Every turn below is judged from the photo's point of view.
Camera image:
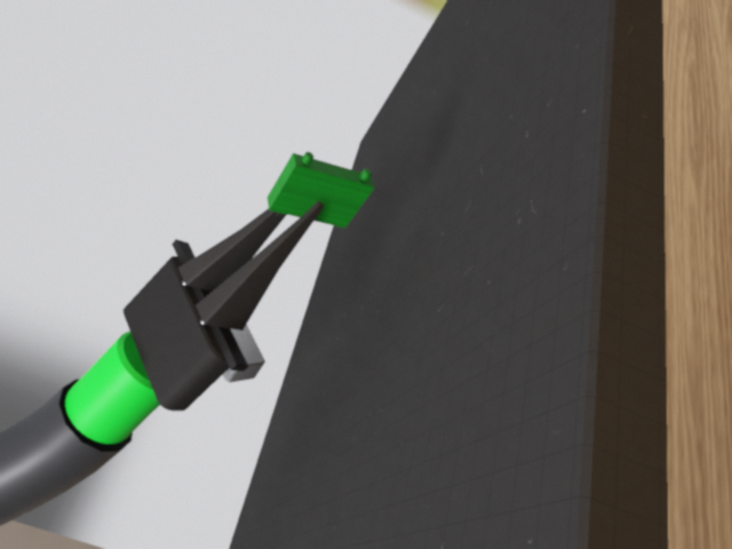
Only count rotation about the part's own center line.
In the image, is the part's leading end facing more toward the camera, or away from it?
toward

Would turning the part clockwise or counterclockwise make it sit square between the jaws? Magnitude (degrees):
counterclockwise, 16.7°

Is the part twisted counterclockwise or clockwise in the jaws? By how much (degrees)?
clockwise, 16.7°
